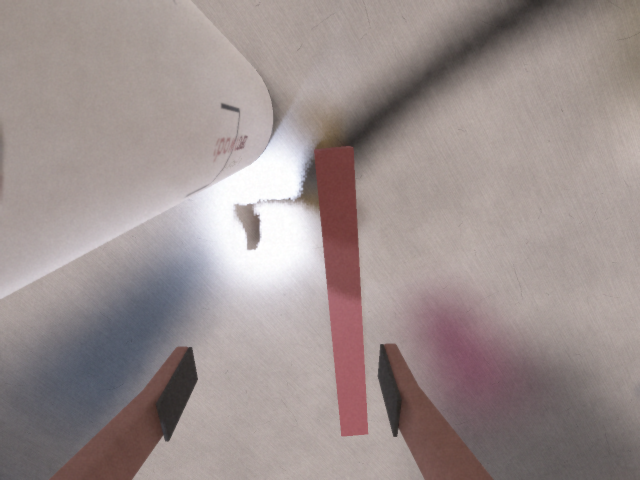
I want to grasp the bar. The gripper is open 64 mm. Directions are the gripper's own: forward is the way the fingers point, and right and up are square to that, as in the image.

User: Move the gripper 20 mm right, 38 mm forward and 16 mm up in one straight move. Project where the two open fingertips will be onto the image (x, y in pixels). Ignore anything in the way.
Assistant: (265, 272) and (407, 270)

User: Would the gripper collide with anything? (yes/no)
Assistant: no

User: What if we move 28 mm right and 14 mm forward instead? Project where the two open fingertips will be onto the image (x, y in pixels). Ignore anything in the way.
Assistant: (280, 336) and (442, 334)

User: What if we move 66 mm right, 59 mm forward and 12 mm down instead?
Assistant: (359, 300) and (475, 298)
